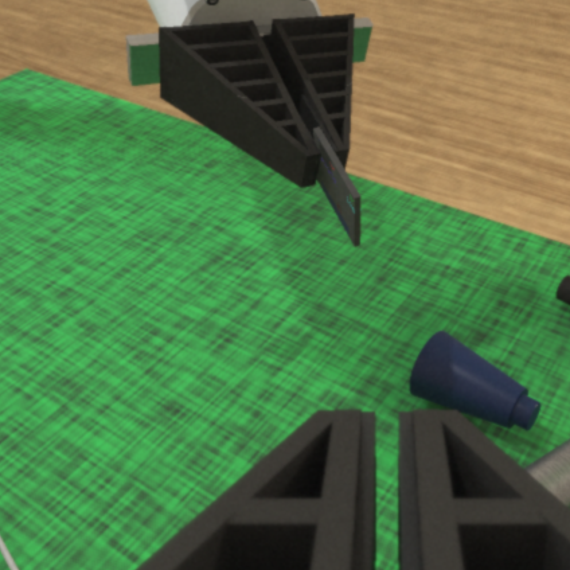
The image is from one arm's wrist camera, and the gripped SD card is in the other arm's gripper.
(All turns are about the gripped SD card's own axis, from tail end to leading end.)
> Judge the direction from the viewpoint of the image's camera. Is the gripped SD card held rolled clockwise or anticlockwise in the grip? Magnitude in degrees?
Anticlockwise, 12°

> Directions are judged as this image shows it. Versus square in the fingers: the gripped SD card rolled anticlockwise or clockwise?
Anticlockwise
